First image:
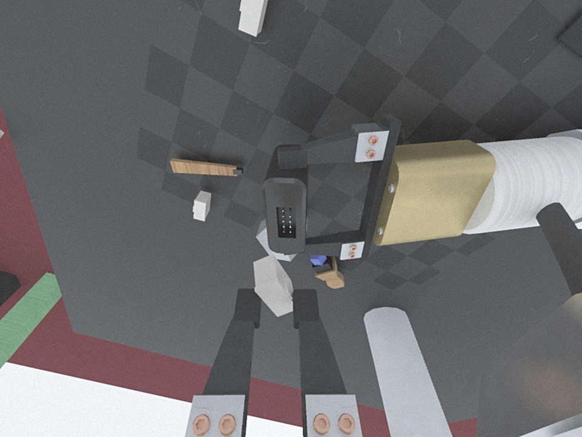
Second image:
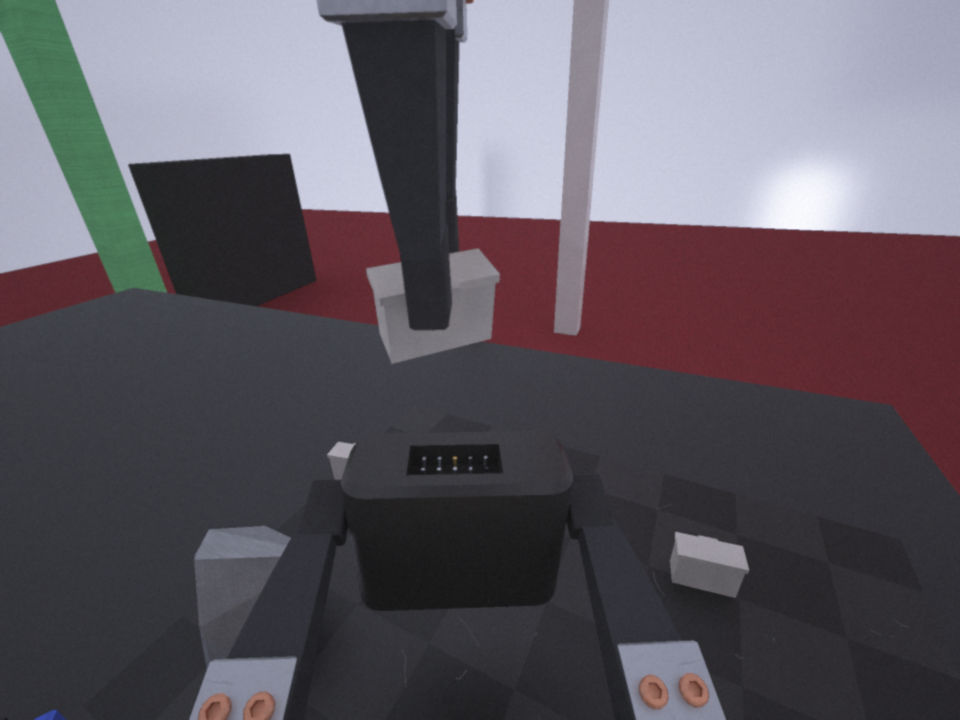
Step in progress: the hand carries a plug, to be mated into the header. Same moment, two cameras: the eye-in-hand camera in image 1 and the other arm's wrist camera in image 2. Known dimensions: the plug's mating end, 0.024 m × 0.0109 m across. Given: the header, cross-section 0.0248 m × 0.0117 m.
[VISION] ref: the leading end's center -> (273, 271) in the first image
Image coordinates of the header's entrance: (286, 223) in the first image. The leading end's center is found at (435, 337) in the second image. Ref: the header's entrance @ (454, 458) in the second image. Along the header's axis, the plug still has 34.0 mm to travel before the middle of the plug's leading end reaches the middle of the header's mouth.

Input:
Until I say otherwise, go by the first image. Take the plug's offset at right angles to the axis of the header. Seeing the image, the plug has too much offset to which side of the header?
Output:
The left
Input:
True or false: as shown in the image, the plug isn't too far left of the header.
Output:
False
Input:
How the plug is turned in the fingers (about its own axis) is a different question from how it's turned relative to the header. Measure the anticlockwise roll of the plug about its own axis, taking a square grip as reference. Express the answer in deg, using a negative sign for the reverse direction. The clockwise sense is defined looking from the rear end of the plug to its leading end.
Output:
25
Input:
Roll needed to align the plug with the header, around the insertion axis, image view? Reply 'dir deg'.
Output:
cw 21
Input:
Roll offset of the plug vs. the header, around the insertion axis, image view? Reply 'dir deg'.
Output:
ccw 21
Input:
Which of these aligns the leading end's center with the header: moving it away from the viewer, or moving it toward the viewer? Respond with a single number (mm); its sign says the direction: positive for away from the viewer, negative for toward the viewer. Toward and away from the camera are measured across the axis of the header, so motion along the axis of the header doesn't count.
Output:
-4.9
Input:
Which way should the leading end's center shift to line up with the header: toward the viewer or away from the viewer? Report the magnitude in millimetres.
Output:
4.9 mm toward
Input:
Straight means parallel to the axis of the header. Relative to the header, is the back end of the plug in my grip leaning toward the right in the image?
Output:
Yes
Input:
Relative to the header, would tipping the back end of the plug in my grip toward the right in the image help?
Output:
No
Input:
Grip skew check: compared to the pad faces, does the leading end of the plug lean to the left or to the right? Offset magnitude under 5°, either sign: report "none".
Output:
left
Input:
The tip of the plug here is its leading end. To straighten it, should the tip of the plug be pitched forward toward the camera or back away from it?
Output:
The tip should be pitched forward toward the camera.
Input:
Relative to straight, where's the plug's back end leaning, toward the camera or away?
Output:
It's leaning toward the camera.
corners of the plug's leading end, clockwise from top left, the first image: (253, 261), (273, 253), (290, 279), (272, 286)
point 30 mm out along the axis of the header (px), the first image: (280, 260)
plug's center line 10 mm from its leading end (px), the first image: (275, 286)
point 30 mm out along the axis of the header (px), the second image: (453, 359)
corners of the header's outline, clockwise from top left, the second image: (410, 445), (499, 444), (503, 473), (406, 475)
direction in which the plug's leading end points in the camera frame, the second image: [-0.03, 0.73, 0.68]
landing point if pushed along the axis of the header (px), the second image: (439, 449)
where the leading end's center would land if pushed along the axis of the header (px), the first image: (280, 228)
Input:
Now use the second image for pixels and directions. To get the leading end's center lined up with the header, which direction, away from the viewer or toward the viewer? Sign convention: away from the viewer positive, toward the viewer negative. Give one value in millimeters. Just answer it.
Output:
-4.0
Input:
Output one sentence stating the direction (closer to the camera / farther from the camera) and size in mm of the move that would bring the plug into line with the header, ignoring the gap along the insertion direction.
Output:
Move it 4.0 mm closer to the camera.
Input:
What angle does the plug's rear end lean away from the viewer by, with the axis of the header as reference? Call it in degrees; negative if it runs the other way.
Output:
-15
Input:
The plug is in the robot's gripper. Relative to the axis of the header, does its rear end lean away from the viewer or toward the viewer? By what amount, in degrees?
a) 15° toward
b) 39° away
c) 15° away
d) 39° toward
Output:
a
